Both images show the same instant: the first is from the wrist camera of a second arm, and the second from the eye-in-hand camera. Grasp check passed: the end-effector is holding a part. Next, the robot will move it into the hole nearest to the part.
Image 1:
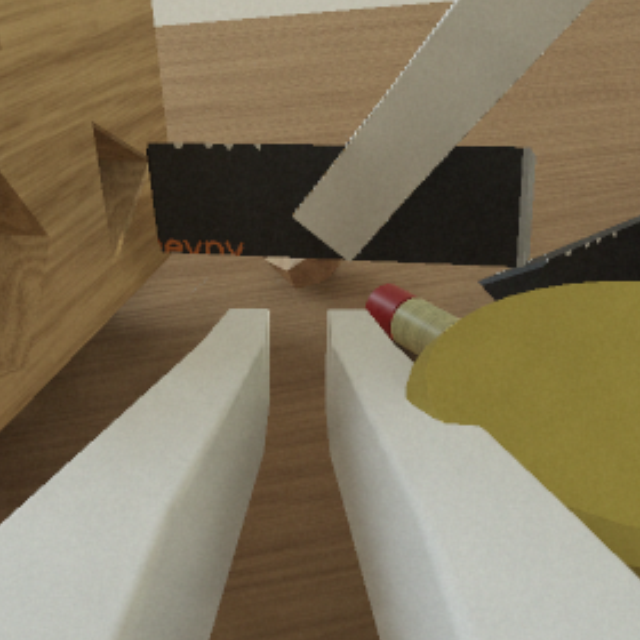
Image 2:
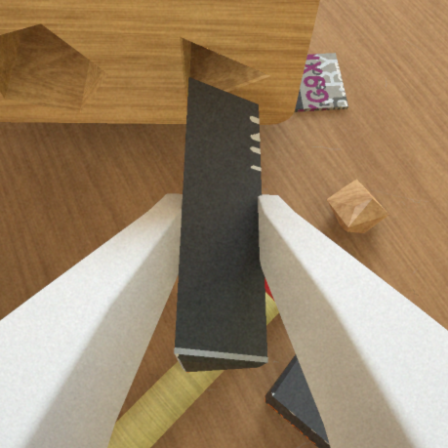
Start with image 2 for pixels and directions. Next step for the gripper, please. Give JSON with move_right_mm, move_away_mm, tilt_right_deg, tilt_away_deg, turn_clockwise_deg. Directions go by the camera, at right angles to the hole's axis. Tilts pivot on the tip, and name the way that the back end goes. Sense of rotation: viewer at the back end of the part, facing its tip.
{"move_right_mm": -0.6, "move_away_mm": -1.1, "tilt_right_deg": 0, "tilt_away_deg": 0, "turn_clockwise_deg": 0}

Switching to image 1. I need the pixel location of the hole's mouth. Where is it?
(121, 183)

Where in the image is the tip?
(162, 188)

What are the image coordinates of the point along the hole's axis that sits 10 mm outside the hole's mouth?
(161, 184)

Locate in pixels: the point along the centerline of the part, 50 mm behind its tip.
(378, 193)

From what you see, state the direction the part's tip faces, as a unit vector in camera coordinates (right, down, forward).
[-0.97, -0.06, 0.24]

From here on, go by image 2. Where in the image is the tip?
(213, 101)

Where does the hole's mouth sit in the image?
(212, 75)

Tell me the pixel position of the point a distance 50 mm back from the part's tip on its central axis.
(210, 243)

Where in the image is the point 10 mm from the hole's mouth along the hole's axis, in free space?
(211, 99)

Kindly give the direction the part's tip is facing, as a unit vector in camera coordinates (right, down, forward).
[0.01, -0.89, 0.46]

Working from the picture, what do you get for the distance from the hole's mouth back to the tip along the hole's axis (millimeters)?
9.8 mm

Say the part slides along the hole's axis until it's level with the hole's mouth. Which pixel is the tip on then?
(214, 77)

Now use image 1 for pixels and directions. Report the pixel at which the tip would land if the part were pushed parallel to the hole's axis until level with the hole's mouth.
(122, 187)
